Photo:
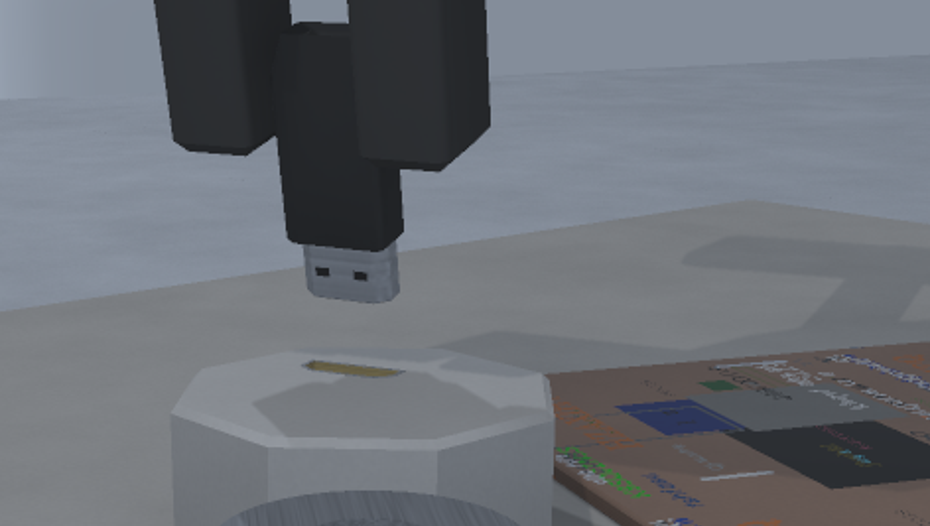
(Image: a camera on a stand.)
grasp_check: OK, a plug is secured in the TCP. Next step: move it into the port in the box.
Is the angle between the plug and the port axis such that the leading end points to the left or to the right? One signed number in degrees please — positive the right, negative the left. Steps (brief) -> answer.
Leading end at (350, 294)
30 mm back along its center line: (333, 97)
If it were straight, that would be at (350, 87)
The difference has a component of 16.9 px to the left
At about 7.12 px/mm, that's 16.9 / 7.12 = 2.4 mm
Its tail end leans asin(2.4 / 30) = 5° that way, so its leading end points to the right
Answer: 5
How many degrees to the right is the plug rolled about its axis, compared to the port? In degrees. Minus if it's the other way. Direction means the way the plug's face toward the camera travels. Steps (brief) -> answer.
Across its leading end, its midline runs from (308, 289) to (393, 300)
Matched to the port, that would run from (308, 289) to (393, 300)
So it's rolled about 0°
Answer: 0
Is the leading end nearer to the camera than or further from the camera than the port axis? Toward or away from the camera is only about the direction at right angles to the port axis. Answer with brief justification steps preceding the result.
Leading end at (350, 294), port at (349, 369)
Gap along the axis ≈ 10.1 mm
Pushed straight in, it lands at (350, 361)
Its miss has a component of 8.6 px further from the camera
Scale that way ≈ 1.62 px/mm
Offset = 8.6 / 1.62 = 5.3 mm
Answer: further
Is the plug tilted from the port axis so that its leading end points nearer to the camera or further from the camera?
further
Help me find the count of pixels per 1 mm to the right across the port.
6.8
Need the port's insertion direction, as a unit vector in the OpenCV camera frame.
[0.02, 0.95, 0.30]
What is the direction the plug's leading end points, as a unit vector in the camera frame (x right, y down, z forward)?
[0.10, 0.86, 0.49]
